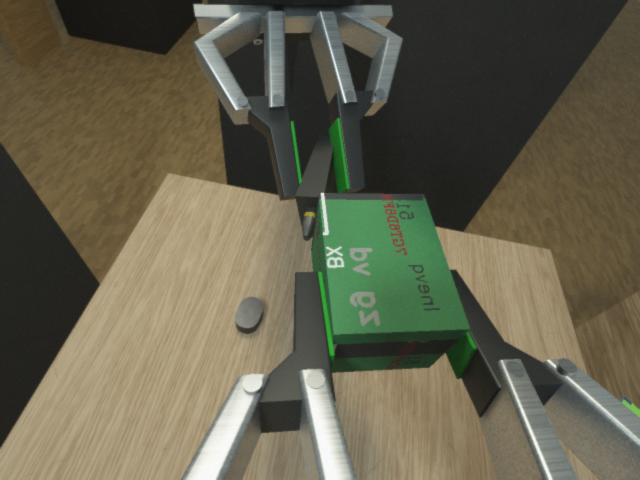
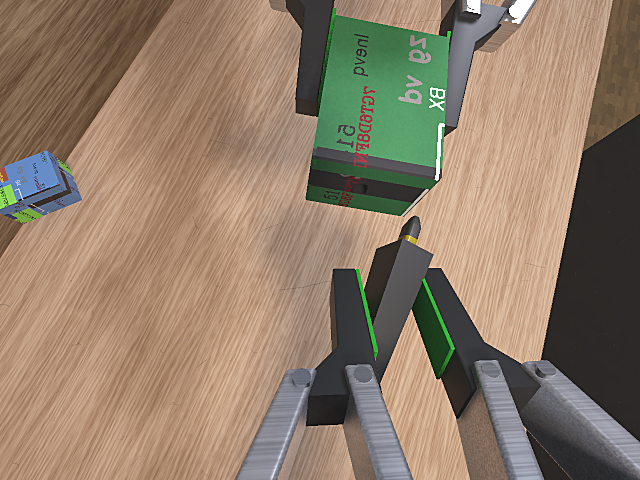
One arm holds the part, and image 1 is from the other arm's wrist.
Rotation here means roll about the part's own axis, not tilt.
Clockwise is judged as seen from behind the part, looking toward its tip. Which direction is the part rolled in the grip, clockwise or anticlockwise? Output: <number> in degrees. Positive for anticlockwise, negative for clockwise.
-12
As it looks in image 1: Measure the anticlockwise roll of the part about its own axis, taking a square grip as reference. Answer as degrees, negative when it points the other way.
12
